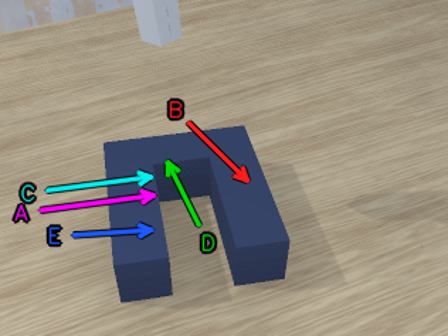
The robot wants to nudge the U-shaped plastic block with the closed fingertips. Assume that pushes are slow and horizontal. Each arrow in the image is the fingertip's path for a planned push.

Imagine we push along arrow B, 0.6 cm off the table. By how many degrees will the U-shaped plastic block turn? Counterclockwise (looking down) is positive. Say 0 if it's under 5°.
-23
